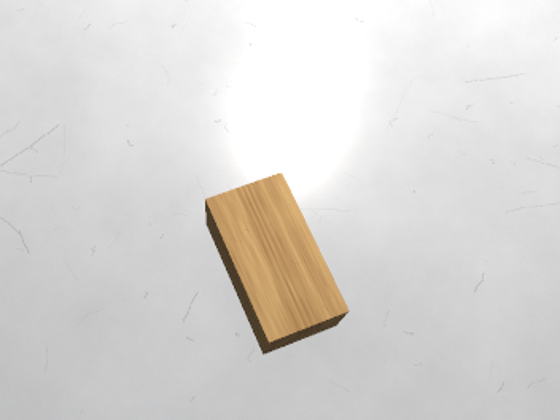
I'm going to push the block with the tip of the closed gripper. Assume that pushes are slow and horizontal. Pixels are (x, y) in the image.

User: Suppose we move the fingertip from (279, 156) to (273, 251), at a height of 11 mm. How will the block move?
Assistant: It slides along with almost no turn.
